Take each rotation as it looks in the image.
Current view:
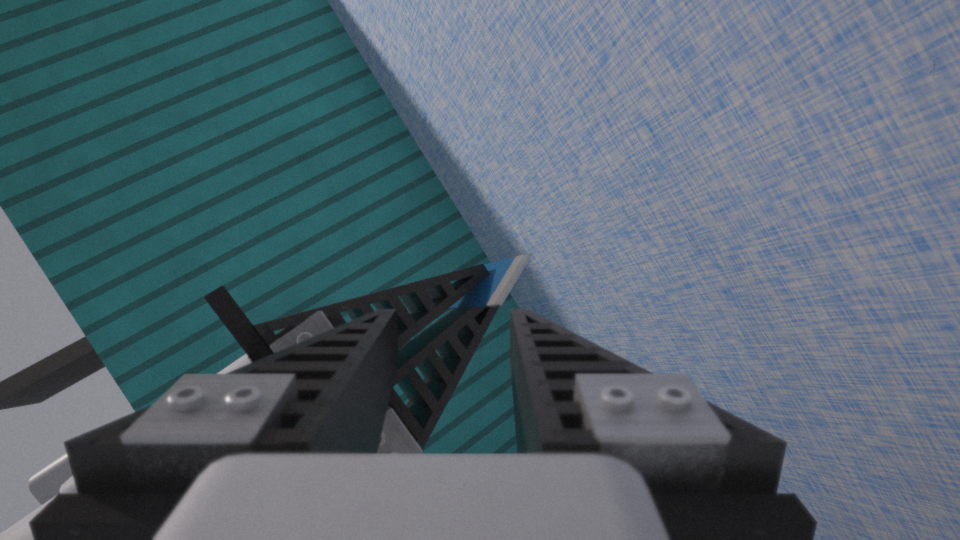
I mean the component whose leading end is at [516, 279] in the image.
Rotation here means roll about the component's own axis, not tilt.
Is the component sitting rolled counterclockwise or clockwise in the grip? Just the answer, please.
Counterclockwise
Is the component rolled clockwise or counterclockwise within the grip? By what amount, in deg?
20° counterclockwise
